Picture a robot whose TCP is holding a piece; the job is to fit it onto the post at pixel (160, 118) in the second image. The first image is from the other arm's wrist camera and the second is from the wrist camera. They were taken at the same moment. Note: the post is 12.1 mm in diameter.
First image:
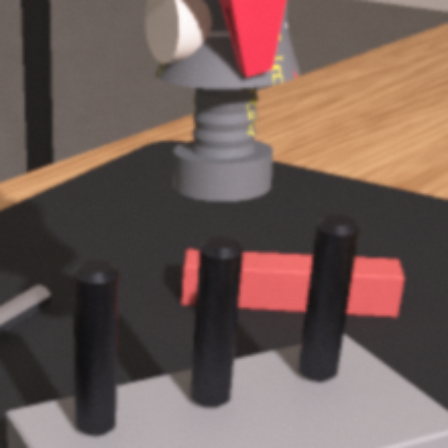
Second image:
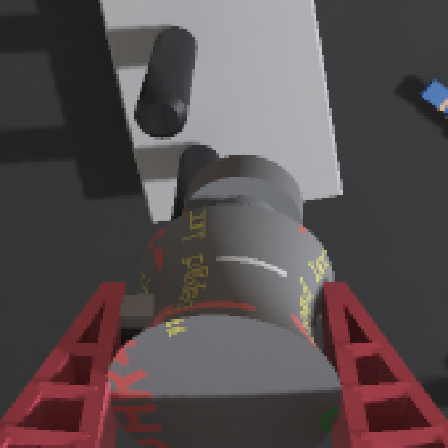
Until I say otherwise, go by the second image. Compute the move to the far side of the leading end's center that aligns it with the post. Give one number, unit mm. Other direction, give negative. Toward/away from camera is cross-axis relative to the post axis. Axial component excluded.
-6.7

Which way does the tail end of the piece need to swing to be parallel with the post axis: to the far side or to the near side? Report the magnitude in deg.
Near side, 1°

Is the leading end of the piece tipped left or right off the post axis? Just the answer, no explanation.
Right

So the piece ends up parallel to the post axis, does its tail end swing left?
No
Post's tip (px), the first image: (221, 242)
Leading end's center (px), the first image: (221, 186)
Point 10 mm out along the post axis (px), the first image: (224, 208)
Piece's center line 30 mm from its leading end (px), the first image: (227, 60)
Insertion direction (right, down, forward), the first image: [0.04, 0.85, 0.53]
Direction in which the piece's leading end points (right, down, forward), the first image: [0.05, 0.88, 0.48]
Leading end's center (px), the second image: (244, 204)
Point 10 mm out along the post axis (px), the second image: (155, 137)
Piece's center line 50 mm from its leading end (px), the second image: (226, 370)
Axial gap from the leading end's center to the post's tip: 23.7 mm
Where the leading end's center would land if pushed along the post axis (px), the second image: (243, 152)
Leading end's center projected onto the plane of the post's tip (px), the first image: (215, 274)

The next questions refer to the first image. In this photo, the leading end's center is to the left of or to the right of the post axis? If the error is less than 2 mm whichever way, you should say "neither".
neither

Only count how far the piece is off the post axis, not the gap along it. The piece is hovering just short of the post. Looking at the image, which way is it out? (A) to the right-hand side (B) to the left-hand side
B

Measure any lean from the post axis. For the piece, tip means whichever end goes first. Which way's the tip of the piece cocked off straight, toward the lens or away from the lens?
Toward

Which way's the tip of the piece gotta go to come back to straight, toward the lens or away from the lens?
Away
